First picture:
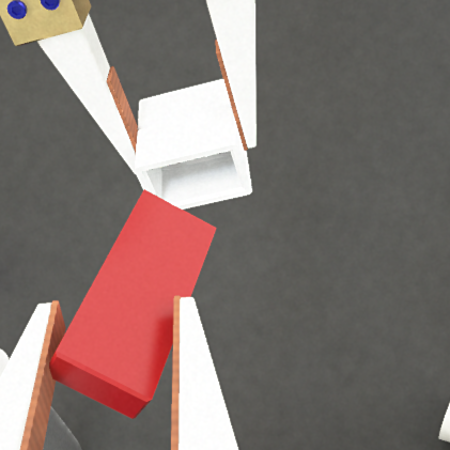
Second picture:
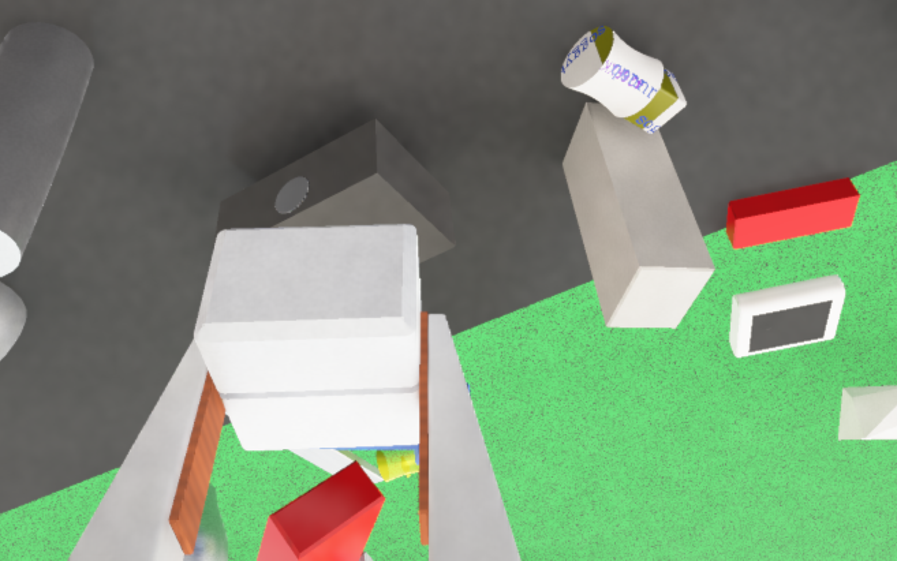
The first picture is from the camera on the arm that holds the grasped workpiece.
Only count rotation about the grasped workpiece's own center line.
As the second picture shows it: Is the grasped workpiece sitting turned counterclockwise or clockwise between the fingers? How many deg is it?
Counterclockwise, 27°

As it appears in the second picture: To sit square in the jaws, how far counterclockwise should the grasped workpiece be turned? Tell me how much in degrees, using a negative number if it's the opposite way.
-27
